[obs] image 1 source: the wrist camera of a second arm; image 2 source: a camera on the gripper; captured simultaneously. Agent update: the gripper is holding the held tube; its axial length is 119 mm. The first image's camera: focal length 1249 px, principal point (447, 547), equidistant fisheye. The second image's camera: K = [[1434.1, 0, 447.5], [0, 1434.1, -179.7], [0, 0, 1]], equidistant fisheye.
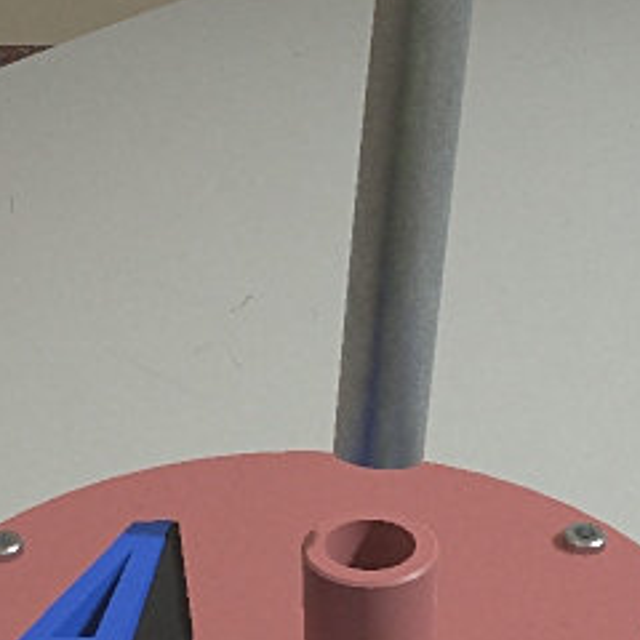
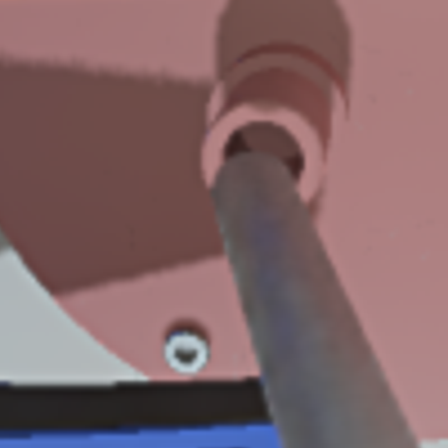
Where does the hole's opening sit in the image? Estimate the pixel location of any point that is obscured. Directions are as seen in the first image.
(370, 544)
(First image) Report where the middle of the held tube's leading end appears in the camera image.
(378, 454)
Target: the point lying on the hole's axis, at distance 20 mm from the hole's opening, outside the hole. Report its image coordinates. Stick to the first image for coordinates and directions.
(371, 374)
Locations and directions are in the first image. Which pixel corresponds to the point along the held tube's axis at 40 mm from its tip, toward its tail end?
(418, 55)
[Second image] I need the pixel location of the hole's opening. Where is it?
(262, 161)
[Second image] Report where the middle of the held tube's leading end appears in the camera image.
(252, 190)
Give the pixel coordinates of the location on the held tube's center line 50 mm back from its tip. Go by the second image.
(325, 388)
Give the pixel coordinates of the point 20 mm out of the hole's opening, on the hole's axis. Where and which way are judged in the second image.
(246, 204)
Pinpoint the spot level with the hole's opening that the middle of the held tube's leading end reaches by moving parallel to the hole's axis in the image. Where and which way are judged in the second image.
(261, 167)
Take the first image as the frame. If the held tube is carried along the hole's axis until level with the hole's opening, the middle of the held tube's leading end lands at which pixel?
(377, 545)
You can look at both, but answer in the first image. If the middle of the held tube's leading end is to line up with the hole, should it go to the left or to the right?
left
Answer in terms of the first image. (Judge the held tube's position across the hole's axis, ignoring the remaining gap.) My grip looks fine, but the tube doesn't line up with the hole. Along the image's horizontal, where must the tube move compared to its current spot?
To the left of it.
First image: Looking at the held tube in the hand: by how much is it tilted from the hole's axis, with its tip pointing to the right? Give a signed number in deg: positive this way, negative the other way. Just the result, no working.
-4.6
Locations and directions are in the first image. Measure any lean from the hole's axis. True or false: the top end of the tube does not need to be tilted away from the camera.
True
